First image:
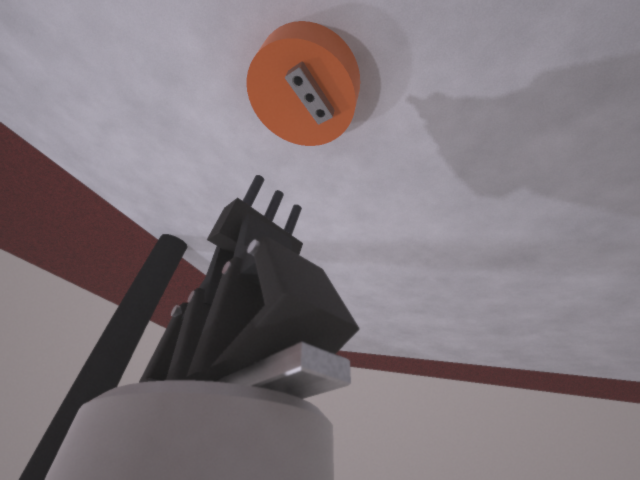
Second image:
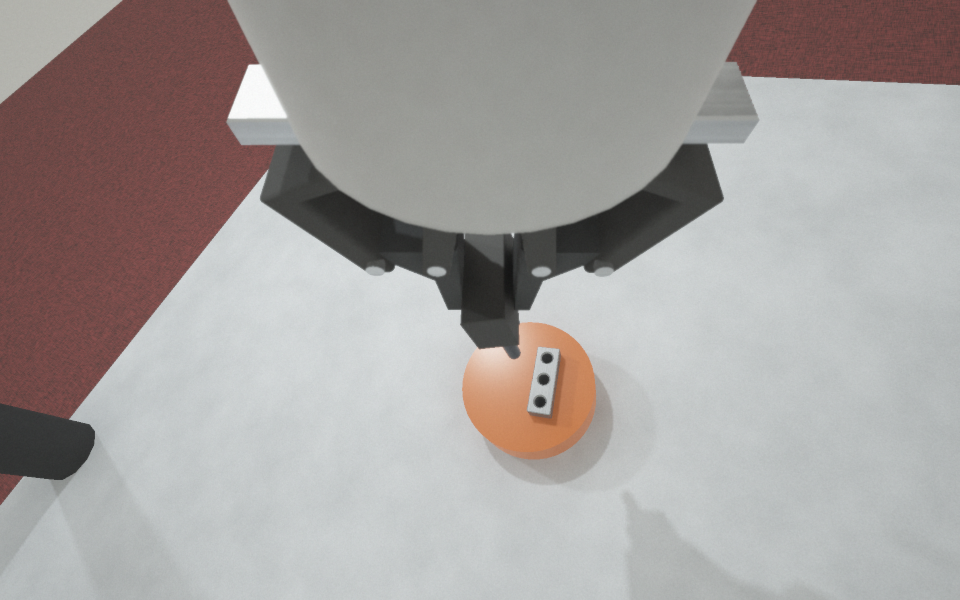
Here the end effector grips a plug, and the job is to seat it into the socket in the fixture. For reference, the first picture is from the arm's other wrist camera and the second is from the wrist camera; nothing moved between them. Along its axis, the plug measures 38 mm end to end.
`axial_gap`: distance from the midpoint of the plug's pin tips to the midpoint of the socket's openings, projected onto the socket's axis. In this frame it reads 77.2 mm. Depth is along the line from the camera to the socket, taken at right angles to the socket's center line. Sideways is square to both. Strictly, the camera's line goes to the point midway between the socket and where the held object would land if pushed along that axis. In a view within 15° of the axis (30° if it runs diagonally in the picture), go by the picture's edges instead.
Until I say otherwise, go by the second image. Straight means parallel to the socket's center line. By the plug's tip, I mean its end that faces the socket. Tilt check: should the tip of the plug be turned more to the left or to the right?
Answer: left
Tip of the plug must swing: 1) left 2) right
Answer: 1
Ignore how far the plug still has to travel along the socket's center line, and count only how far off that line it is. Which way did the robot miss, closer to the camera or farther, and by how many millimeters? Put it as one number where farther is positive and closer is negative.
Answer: -3 mm
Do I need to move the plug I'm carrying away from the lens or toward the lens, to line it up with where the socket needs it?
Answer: I need to move it away from the lens.
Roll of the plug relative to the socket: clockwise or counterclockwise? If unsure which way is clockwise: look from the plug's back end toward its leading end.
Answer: Counterclockwise
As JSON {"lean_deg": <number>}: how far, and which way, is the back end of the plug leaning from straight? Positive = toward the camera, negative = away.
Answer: {"lean_deg": -2}
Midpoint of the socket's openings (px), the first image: [309, 98]
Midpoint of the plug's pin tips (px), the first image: [279, 193]
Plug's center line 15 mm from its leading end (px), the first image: [268, 217]
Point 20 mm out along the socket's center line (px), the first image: [302, 117]
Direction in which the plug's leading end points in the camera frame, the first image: [0.26, -0.82, 0.52]
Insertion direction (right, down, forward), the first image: [0.20, -0.81, 0.54]
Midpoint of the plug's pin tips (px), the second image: [513, 323]
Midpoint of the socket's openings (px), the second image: [543, 379]
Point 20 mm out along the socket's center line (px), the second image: [538, 365]
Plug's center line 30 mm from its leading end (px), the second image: [490, 280]
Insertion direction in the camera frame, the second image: [0.25, 0.48, 0.84]
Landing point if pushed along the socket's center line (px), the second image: [541, 386]
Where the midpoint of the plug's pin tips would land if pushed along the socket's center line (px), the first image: [312, 104]
